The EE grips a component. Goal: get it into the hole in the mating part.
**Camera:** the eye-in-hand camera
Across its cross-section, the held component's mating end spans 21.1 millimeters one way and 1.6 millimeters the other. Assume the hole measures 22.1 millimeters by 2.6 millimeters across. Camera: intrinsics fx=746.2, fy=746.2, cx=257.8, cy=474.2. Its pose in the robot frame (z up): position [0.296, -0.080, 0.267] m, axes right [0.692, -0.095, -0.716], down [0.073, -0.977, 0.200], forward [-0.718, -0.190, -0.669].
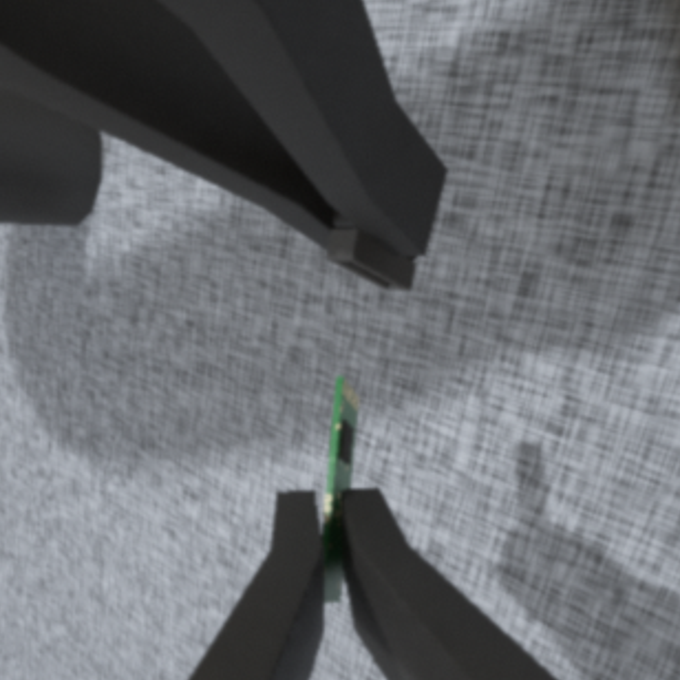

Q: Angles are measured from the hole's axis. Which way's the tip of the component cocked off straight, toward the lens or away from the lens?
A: Away
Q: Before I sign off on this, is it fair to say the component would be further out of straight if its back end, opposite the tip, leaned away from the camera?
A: No
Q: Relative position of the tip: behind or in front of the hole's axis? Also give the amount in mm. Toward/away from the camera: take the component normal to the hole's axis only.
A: Can't tell exactly from this view: somewhere between 5 mm in front and 6 mm behind. I'd look again from closer, or from another side.
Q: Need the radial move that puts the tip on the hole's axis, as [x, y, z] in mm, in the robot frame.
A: [-0.3, 0.0, 0.0]
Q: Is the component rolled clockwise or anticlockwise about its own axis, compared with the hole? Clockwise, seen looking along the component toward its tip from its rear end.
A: clockwise
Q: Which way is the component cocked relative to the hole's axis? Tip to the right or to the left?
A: left
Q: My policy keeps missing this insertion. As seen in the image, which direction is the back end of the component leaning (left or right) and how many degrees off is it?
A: Right, 6 degrees
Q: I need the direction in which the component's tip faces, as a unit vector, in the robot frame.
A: [-0.09, 0.93, -0.35]
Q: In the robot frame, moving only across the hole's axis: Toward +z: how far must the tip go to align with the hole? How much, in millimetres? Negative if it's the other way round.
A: 0
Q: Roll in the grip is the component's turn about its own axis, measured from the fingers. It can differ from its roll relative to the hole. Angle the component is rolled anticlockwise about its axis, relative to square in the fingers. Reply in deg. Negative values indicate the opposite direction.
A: 17
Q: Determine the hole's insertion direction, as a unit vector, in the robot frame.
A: [0.10, 0.95, -0.30]
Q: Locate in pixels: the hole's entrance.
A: [370, 275]
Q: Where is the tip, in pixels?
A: [348, 387]
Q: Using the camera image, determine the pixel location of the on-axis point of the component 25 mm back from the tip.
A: [339, 485]
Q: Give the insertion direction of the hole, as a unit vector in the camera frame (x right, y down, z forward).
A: [0.19, -0.98, -0.06]
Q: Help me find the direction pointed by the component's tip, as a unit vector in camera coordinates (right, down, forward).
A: [0.10, -0.99, 0.12]
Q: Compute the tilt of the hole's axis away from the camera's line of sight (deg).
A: 77
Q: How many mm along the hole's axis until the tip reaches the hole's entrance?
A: 28 mm
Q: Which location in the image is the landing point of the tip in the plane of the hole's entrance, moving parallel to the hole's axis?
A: [371, 275]
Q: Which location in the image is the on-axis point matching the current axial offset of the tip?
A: [347, 387]
